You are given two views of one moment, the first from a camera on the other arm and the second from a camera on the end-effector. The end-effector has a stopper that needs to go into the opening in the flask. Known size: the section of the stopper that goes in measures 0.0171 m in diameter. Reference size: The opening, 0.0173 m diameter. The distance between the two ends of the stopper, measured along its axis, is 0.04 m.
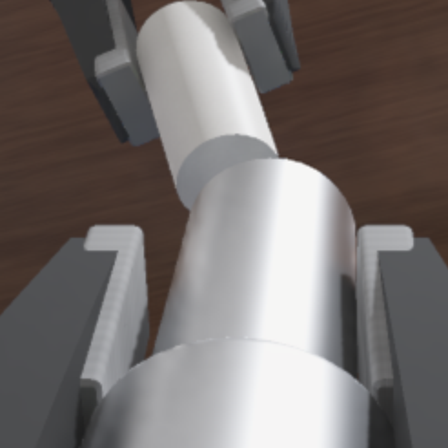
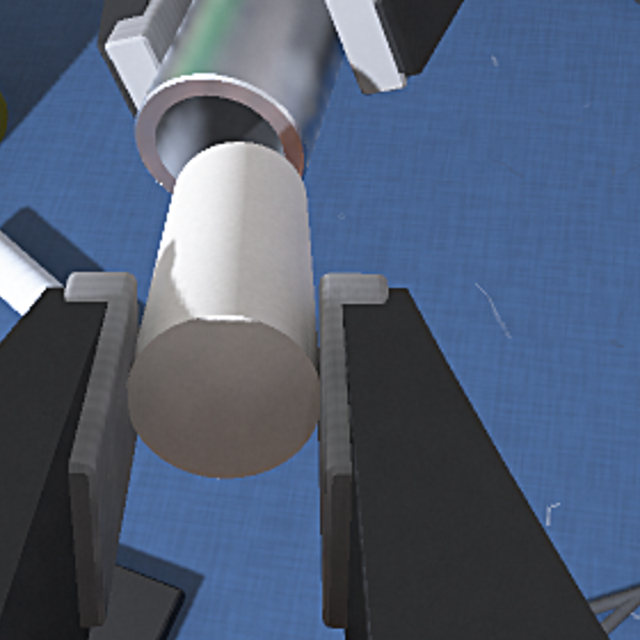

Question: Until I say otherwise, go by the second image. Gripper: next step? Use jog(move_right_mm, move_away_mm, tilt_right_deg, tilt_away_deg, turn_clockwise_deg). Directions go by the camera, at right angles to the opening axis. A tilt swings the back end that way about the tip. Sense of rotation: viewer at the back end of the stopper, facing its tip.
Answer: jog(-4.8, 5.5, -7, 18, 0)
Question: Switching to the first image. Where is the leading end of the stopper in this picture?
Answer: [229, 178]
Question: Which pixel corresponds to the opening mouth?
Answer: [271, 232]
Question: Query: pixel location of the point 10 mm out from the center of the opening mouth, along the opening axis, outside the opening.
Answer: [275, 198]
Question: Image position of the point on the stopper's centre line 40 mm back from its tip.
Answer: [187, 47]
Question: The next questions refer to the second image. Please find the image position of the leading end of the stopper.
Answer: [240, 203]
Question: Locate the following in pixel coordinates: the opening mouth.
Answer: [219, 149]
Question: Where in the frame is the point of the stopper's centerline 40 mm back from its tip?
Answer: [224, 396]
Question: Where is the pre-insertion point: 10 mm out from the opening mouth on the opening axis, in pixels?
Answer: [199, 199]
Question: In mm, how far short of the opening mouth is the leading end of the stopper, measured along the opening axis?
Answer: 14 mm
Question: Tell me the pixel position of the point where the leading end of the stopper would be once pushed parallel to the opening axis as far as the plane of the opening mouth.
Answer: [266, 133]
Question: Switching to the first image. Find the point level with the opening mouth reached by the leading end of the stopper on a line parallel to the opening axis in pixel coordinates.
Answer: [219, 223]
